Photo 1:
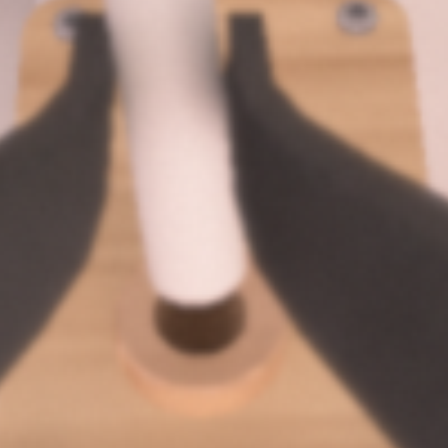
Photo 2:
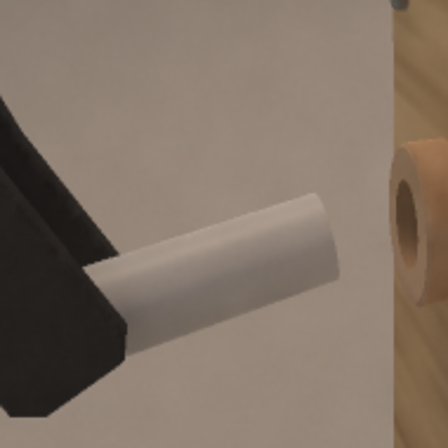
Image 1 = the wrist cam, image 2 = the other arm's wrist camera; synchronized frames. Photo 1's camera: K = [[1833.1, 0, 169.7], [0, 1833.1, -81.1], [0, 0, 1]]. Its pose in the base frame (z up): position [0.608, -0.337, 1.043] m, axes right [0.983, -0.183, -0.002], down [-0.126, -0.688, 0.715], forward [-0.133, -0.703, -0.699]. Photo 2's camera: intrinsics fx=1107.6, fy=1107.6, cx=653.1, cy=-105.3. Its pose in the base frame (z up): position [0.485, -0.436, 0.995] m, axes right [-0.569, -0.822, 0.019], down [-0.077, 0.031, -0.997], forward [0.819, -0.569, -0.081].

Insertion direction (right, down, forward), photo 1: [0.04, 0.70, 0.71]

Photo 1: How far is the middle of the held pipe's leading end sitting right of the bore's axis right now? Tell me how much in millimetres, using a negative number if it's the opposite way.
0.0
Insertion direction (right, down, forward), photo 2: [0.89, -0.02, 0.45]
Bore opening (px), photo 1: [200, 314]
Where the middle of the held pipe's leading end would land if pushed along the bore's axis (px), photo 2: [406, 223]
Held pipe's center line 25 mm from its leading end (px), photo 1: [166, 43]
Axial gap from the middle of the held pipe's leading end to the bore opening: 7.7 mm
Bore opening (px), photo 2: [406, 224]
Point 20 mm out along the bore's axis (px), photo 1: [192, 180]
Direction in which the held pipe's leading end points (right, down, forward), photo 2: [0.85, -0.19, 0.48]
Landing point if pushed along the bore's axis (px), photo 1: [200, 315]
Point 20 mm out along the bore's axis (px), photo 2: [182, 258]
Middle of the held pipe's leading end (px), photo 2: [325, 236]

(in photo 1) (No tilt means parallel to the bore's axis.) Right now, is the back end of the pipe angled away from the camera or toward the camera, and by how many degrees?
Away from the camera, 9.9 degrees

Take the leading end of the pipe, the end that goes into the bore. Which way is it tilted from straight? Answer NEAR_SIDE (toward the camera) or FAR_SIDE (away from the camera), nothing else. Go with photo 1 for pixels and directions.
NEAR_SIDE

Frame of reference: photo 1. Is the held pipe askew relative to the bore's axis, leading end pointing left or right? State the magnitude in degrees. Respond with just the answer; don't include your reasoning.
Right, 3.3°

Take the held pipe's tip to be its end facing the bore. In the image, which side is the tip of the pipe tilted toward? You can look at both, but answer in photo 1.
Right
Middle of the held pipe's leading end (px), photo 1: [197, 266]
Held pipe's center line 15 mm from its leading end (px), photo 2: [153, 295]
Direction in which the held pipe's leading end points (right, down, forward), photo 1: [0.11, 0.81, 0.58]

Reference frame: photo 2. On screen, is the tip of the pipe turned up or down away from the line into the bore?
up
